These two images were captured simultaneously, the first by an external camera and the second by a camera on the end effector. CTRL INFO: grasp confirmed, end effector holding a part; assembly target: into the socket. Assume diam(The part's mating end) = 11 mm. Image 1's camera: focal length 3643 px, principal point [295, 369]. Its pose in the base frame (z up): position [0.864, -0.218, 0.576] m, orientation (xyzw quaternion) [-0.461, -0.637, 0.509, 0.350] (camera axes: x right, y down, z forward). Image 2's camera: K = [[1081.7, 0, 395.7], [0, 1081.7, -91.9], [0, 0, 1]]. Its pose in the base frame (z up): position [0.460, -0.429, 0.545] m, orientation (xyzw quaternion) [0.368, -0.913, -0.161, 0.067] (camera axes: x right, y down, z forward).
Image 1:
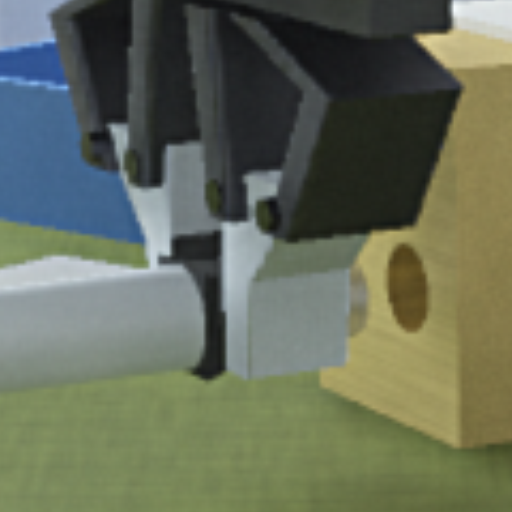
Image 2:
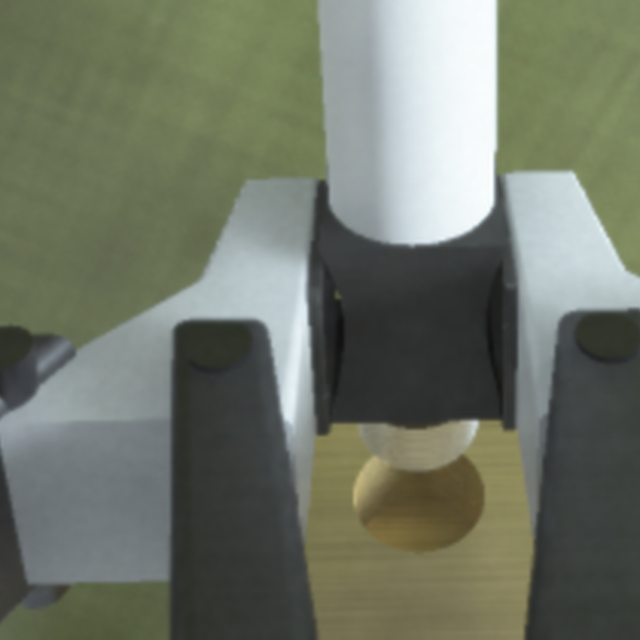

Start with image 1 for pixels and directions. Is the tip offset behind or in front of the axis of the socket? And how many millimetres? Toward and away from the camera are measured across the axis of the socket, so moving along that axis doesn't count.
0.0 mm
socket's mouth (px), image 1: [407, 288]
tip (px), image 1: [352, 295]
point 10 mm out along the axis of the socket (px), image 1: [342, 296]
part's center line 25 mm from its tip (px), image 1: [185, 317]
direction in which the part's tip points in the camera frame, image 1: [0.90, -0.12, 0.42]
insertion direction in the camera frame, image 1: [0.90, -0.12, 0.42]
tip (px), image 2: [417, 424]
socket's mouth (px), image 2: [419, 493]
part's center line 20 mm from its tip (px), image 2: [412, 244]
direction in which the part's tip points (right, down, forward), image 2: [0.03, 0.94, 0.34]
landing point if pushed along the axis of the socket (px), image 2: [419, 493]
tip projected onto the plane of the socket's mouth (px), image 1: [407, 288]
